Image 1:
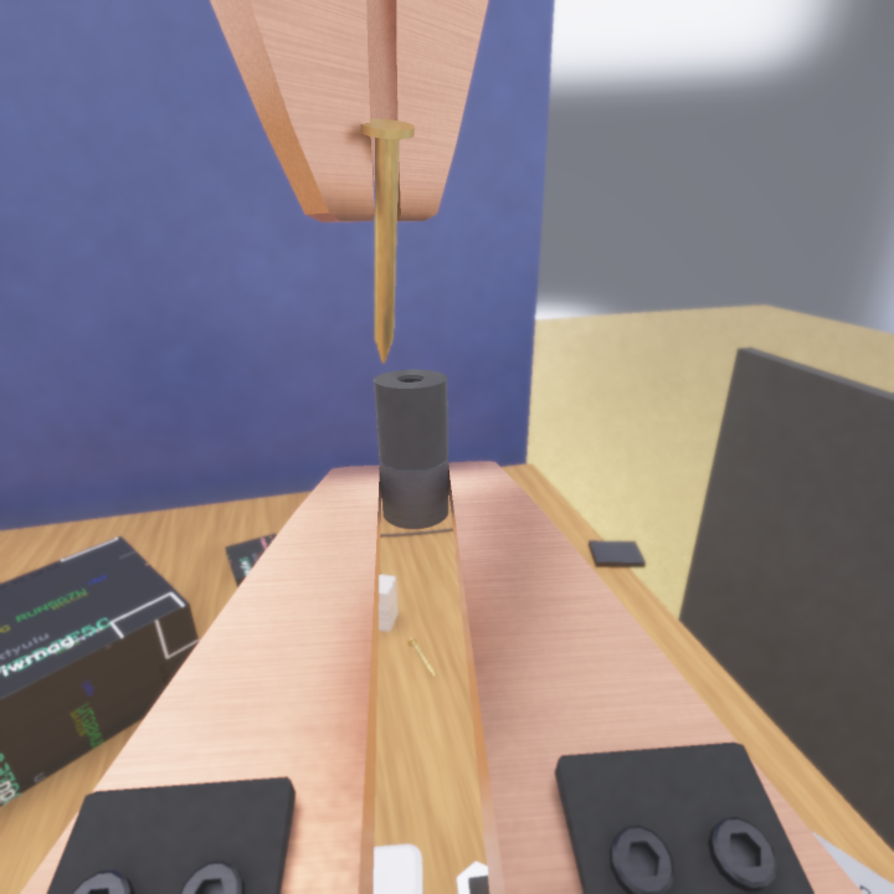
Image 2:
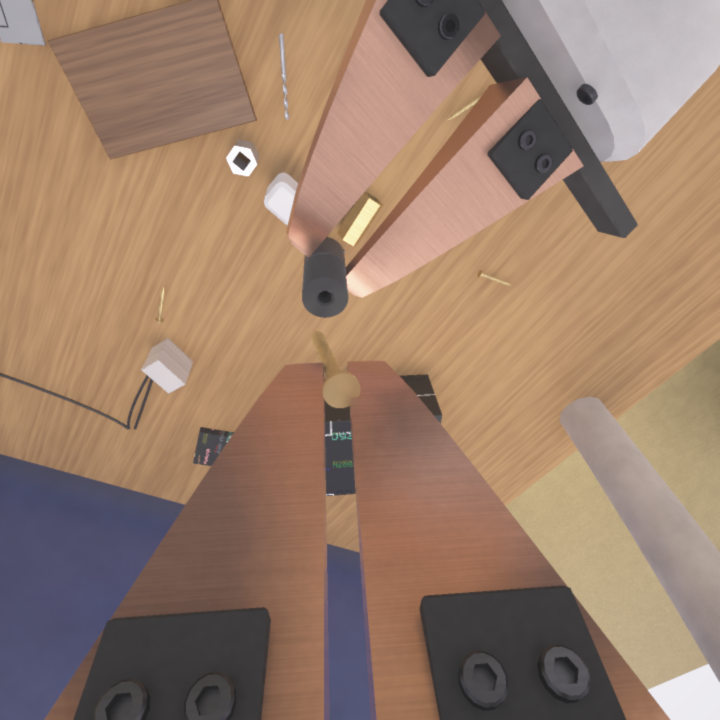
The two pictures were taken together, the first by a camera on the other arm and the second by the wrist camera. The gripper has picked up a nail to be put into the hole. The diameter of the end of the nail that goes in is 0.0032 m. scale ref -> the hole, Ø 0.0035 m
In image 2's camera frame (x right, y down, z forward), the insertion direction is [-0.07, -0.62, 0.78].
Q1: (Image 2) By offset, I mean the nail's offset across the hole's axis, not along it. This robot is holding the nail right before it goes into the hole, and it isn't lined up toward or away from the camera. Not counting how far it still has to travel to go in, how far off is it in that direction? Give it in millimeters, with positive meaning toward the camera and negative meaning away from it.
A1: -10 mm

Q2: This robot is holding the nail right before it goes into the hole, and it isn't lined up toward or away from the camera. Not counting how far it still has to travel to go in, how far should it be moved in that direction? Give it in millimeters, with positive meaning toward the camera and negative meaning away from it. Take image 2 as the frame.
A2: +10 mm

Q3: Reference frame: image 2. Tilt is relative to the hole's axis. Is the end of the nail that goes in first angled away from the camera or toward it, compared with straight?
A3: away

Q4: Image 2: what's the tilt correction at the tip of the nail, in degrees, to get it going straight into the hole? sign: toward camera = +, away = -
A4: +17°

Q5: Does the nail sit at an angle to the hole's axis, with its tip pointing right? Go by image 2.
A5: No

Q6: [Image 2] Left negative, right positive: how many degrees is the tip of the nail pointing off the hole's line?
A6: -8°

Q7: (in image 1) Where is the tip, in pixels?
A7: (383,362)

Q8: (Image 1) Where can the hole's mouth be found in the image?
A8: (410,378)

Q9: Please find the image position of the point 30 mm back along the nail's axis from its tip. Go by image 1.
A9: (386,171)

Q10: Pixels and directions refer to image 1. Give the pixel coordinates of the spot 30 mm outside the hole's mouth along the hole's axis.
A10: (401,163)

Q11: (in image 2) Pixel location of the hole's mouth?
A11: (325,298)

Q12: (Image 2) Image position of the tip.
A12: (315,331)

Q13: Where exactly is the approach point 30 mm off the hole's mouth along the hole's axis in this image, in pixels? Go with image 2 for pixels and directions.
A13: (326,378)

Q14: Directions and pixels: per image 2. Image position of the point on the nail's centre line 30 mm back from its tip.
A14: (336,378)

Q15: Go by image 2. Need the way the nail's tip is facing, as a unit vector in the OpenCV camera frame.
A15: [-0.23, -0.37, 0.90]

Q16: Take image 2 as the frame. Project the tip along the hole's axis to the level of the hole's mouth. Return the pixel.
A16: (315,330)

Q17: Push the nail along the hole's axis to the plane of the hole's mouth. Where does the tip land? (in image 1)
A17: (383,366)

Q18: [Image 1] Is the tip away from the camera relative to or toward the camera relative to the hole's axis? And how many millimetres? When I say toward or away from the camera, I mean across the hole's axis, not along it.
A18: Away, 9 mm

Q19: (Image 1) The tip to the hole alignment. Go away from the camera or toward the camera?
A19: Toward
